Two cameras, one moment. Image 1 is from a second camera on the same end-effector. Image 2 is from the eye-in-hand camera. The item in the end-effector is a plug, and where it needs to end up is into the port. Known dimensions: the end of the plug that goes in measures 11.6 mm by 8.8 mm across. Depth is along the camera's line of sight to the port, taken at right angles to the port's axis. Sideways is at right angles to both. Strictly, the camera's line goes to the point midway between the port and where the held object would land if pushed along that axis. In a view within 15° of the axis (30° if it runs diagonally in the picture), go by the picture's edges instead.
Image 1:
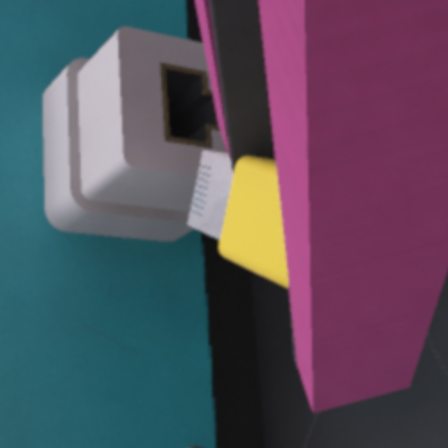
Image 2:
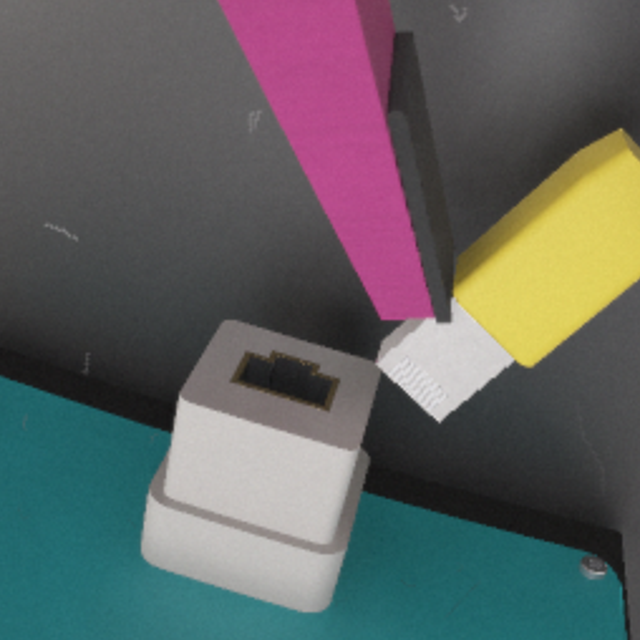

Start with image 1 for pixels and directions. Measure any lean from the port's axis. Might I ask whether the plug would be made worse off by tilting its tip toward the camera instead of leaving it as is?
No

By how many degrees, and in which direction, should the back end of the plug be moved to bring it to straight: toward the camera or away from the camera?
18°, away from the camera

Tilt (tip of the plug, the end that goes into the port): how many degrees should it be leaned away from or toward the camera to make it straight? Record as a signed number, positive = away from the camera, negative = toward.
-18°

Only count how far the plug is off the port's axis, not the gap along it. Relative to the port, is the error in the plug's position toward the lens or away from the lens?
Toward the lens

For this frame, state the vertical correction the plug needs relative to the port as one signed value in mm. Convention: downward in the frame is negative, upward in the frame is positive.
+13.0 mm

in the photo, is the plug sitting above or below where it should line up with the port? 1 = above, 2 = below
2

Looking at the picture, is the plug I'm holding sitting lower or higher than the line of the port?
lower

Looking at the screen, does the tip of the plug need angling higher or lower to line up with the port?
Lower

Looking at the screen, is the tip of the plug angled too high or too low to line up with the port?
Too high

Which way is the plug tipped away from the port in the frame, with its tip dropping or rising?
rising
